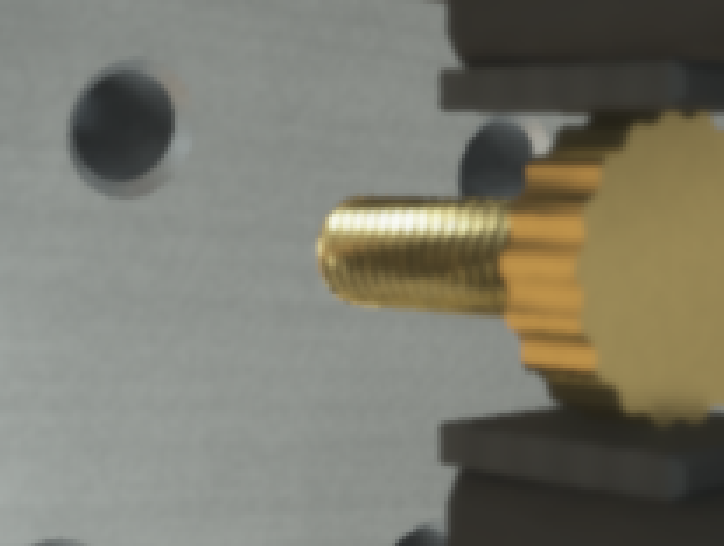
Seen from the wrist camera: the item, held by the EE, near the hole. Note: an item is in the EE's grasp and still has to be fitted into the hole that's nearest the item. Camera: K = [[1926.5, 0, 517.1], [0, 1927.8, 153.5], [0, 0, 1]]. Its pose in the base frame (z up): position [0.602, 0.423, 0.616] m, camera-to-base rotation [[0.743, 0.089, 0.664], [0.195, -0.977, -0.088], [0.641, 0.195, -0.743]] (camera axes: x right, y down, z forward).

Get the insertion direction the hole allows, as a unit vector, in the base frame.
[0.00, 0.00, -1.00]
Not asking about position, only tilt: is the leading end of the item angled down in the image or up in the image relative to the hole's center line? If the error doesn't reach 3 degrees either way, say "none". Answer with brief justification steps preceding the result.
Leading end at [357, 250]
20 mm back along its center line: [638, 265]
If it were straight, that would be at [610, 351]
The difference has a component of 90.7 px up in the image
At about 21.8 px/mm, that's 90.7 / 21.8 = 4.2 mm
Its tail end leans asin(4.2 / 20) = 12° that way, so its leading end points down in the image
Answer: Down
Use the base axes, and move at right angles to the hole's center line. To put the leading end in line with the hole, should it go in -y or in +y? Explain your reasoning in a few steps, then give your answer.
Move down in the image ≈ -1.8 mm, along [-0.23, -0.97, 0.00]
Move away from the camera ≈ 0.1 mm, along [0.97, -0.23, 0.00]
y: -1.8 × -0.97 + 0.1 × -0.23 = 1.7 mm
Answer: +y
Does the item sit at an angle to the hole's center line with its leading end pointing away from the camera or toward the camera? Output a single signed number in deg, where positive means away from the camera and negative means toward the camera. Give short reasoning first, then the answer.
If it were straight, the item would be seen about 39° from end-on
It's seen about 40° from end-on
Its tail end leans 40 - 39 = 1° away from the camera, so its leading end points toward the camera
Answer: -1
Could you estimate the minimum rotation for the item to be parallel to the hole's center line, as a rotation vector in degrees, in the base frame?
[12, -3, 0]
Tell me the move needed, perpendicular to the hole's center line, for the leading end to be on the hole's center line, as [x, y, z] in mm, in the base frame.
[0.5, 1.8, 0.0]
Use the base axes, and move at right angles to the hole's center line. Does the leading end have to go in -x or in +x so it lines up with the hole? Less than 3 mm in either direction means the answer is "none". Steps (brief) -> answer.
Move down in the image ≈ -1.8 mm, along [-0.23, -0.97, 0.00]
Move away from the camera ≈ 0.1 mm, along [0.97, -0.23, 0.00]
x: -1.8 × -0.23 + 0.1 × 0.97 = 0.5 mm
Answer: none
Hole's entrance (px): [132, 128]
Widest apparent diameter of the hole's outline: 114 px
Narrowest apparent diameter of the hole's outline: 99 px
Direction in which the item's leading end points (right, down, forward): [-0.71, 0.00, 0.71]
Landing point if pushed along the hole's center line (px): [121, 155]
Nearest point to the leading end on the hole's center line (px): [370, 218]
